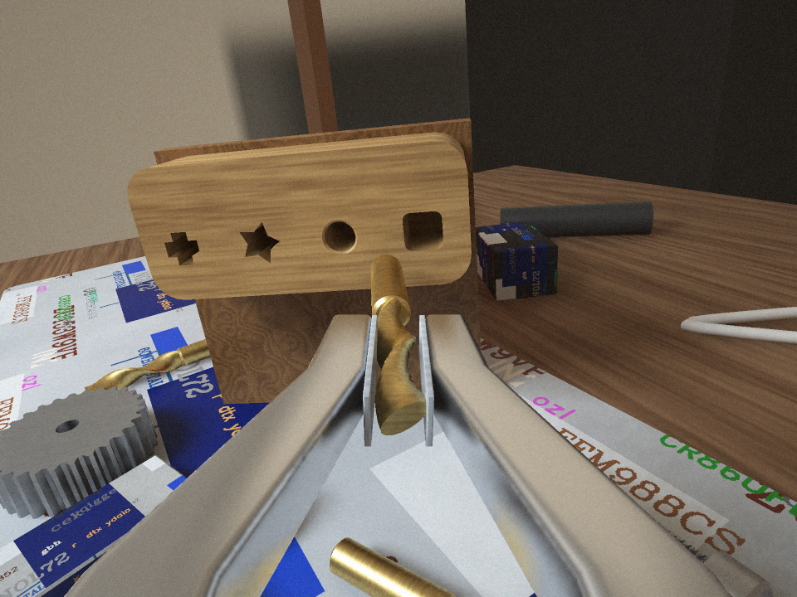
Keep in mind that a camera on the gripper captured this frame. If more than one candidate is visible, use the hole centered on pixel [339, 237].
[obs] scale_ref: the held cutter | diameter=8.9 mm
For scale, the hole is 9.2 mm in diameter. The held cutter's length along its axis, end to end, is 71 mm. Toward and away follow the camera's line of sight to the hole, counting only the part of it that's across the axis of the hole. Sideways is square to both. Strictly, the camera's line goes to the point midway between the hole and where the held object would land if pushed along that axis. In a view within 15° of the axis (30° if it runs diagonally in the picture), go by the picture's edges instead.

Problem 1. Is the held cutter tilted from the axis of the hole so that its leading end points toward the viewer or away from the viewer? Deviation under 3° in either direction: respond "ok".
away

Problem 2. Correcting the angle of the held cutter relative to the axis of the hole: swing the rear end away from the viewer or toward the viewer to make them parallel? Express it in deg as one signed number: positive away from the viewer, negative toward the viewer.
5

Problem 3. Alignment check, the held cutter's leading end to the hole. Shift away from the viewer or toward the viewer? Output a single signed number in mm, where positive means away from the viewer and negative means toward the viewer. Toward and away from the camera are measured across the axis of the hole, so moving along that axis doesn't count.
-0.1

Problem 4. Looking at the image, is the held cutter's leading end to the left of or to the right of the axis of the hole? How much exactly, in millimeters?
right, 15.9 mm

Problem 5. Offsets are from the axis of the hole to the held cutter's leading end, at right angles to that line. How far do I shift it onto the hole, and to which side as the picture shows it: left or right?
15.9 mm to the left

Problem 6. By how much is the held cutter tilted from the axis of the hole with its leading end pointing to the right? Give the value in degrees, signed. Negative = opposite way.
-7

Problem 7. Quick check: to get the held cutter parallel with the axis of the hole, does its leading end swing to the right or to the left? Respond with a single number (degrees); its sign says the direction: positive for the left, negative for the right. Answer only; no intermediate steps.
-7
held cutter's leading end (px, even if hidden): (386, 268)
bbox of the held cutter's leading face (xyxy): [373, 256, 398, 280]
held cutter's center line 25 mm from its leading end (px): (390, 302)
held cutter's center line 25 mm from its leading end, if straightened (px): (374, 304)
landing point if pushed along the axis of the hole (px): (388, 262)
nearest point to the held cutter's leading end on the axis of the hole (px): (335, 243)
